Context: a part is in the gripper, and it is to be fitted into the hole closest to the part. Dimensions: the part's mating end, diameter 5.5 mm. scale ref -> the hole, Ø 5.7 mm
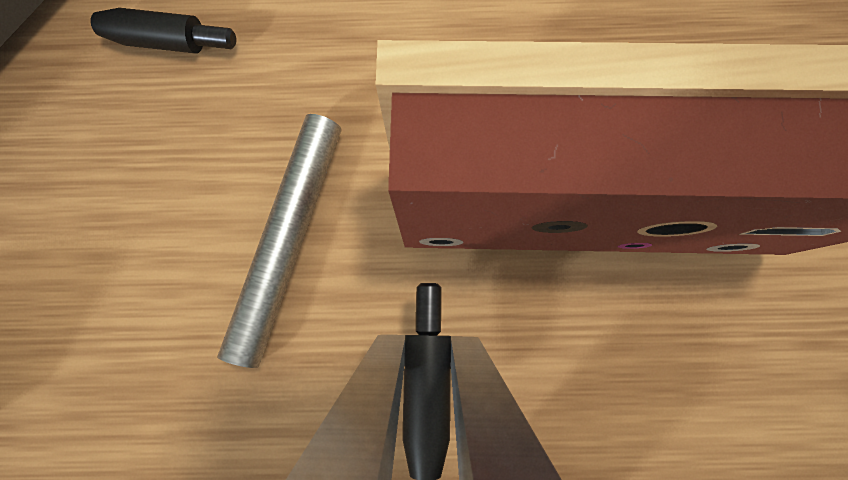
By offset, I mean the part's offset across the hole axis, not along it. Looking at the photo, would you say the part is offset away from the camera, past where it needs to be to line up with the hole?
No
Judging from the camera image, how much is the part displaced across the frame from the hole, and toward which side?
2.5 mm toward the left
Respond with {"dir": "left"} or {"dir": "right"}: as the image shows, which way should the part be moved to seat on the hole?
{"dir": "right"}
